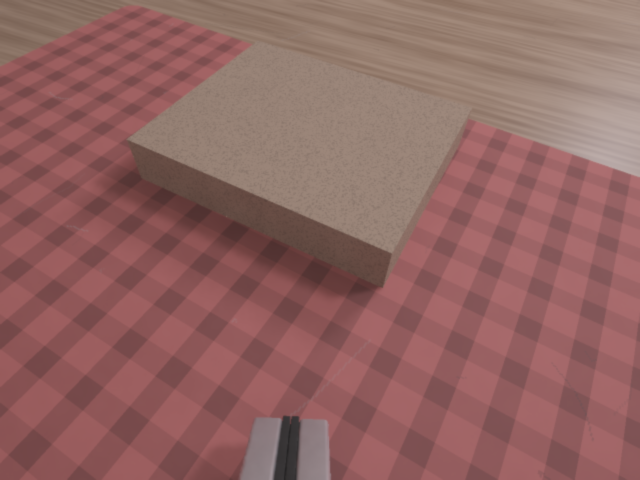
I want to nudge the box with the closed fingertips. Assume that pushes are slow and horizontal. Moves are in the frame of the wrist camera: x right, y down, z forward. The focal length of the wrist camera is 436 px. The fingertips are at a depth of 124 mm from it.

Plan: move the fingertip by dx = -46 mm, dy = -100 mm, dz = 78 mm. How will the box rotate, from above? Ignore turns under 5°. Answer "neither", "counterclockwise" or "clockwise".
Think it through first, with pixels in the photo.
The push goes from [290, 438] to [203, 146].
In the photo, it goes mostly up.
The center of mass is at [309, 142]. Projected to the push's height, it's at [309, 147].
The push's line passes left of the center of mass.
Pushing up, left of the center of mass, turns it clockwise.
Answer: clockwise
